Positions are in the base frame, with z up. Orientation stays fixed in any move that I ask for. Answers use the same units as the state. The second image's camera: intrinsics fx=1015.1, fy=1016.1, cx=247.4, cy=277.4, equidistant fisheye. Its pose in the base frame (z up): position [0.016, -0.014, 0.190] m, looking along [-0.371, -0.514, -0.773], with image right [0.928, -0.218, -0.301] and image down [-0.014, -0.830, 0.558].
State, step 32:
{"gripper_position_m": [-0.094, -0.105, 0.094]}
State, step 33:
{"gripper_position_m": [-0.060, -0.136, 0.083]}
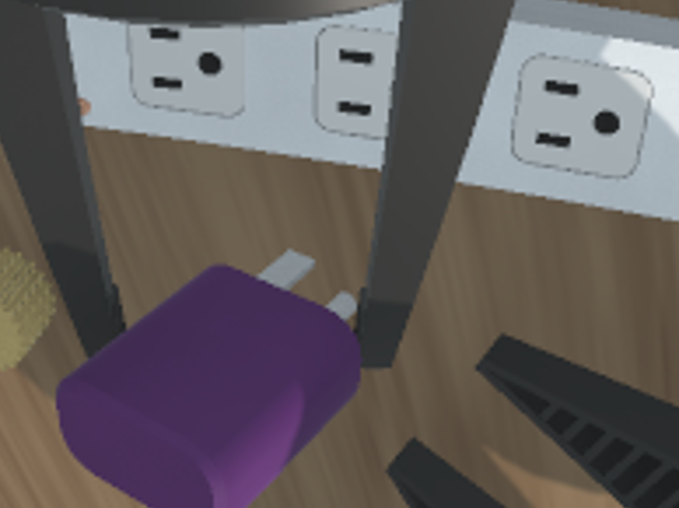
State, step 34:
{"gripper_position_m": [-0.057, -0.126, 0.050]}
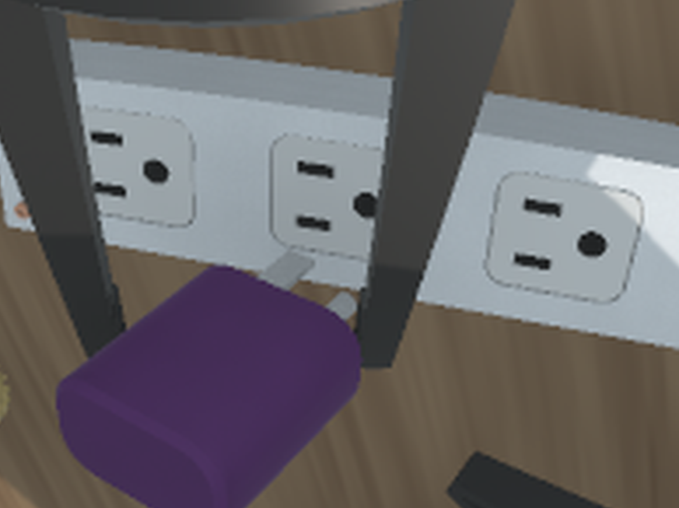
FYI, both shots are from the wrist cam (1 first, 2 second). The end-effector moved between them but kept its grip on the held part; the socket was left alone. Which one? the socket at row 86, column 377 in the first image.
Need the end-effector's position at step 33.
[-0.060, -0.136, 0.083]
